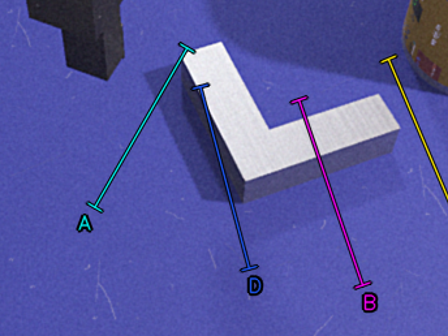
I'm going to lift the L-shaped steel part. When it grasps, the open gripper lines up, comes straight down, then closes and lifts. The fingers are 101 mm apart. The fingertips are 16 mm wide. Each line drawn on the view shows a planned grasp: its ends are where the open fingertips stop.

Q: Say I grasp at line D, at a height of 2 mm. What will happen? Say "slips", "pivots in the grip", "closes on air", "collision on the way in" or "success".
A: collision on the way in
